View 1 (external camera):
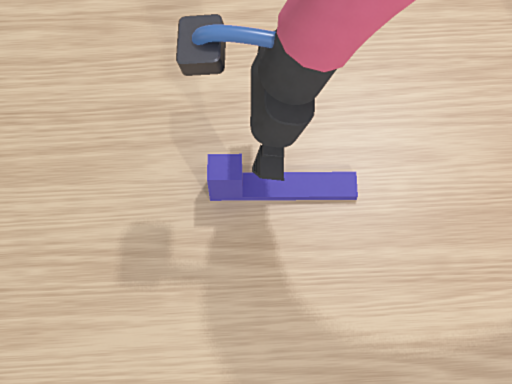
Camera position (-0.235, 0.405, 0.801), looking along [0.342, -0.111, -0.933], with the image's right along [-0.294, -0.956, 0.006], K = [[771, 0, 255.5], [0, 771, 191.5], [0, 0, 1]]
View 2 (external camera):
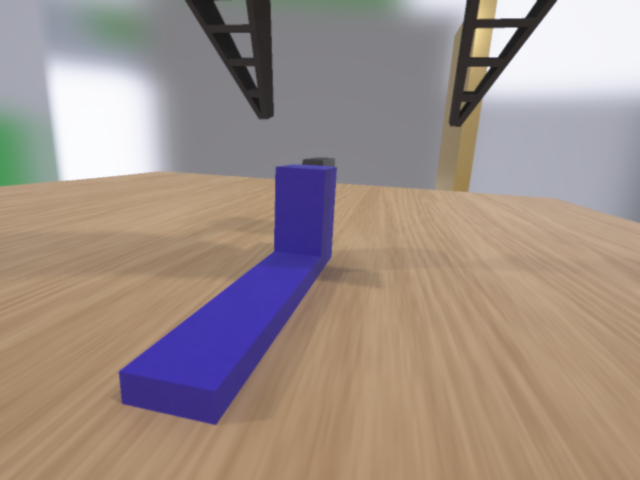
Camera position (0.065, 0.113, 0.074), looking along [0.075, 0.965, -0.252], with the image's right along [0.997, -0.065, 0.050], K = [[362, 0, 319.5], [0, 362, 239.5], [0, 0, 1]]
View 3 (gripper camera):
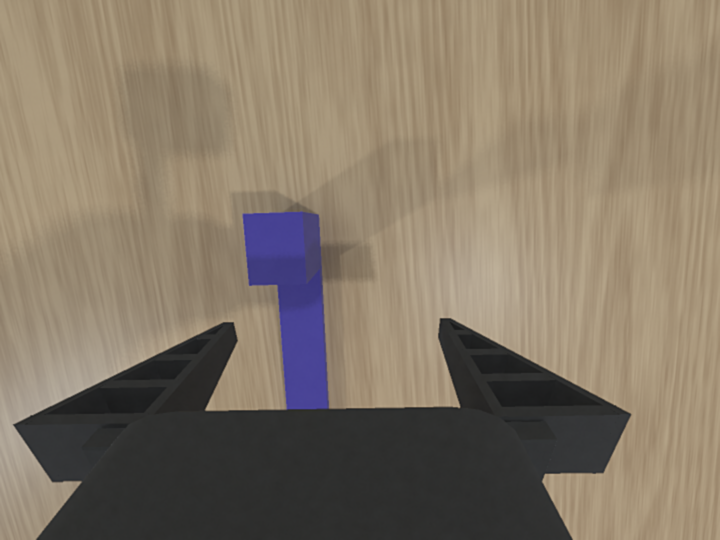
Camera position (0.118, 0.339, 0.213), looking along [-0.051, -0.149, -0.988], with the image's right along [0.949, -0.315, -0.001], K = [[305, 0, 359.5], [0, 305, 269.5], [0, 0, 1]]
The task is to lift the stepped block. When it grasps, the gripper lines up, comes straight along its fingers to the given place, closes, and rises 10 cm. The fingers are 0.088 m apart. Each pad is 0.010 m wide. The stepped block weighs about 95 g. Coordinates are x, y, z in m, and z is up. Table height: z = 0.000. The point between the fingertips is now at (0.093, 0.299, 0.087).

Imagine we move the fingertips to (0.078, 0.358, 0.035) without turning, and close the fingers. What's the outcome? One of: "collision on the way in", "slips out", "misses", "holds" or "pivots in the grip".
holds
